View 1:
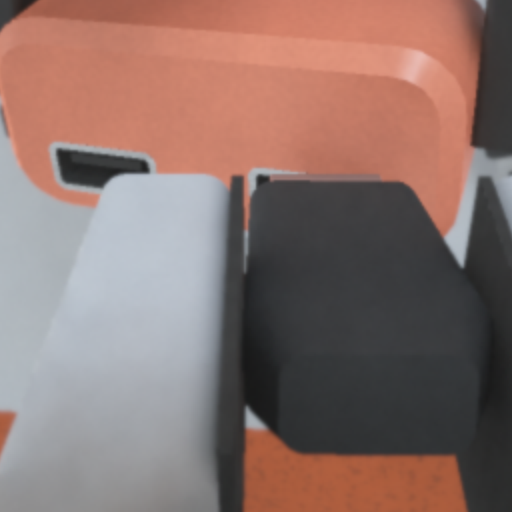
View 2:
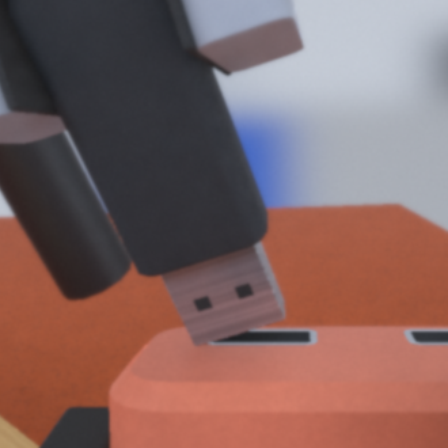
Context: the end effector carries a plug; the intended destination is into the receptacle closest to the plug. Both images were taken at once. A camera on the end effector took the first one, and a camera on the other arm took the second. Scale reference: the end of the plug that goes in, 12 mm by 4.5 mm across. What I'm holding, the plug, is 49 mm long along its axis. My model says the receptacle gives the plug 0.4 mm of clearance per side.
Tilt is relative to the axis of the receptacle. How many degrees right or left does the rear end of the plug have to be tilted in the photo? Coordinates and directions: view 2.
19° right.

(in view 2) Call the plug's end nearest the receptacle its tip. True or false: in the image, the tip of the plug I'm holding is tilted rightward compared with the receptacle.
True

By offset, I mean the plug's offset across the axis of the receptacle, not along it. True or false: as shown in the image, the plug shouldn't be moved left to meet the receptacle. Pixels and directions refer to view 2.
True

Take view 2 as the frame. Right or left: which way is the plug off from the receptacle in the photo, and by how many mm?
Left, 2.8 mm

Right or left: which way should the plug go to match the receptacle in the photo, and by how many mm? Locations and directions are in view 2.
Right, 2.8 mm

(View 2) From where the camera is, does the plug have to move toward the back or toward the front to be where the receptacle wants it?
back

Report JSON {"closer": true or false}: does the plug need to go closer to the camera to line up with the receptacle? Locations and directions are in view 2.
{"closer": false}

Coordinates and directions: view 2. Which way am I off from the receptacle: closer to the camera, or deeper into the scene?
Closer to the camera.

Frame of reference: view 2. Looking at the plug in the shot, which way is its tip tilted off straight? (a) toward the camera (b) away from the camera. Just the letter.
b

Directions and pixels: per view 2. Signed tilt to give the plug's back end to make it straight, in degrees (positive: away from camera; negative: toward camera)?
+18°
